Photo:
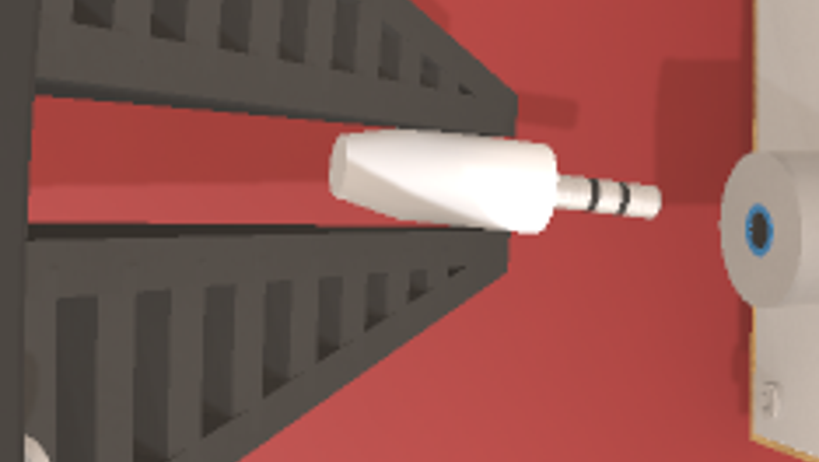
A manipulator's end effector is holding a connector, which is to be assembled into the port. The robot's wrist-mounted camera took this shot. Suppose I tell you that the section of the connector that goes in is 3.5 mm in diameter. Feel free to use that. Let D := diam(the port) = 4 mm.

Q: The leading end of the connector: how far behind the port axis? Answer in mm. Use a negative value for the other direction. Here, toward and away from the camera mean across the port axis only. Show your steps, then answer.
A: Tip at (656, 202), port at (759, 230)
Gap along the axis ≈ 11.1 mm
Pushed straight in, it lands at (744, 200)
Its miss has a component of 13.1 px away from the viewer
Scale that way ≈ 4.64 px/mm
Offset = 13.1 / 4.64 = 2.8 mm
So: 2.8
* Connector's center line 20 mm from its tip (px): (485, 182)
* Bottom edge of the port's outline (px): (759, 248)
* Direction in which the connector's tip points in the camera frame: [0.86, 0.09, 0.50]
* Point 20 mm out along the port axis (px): (594, 237)
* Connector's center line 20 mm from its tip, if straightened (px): (483, 208)
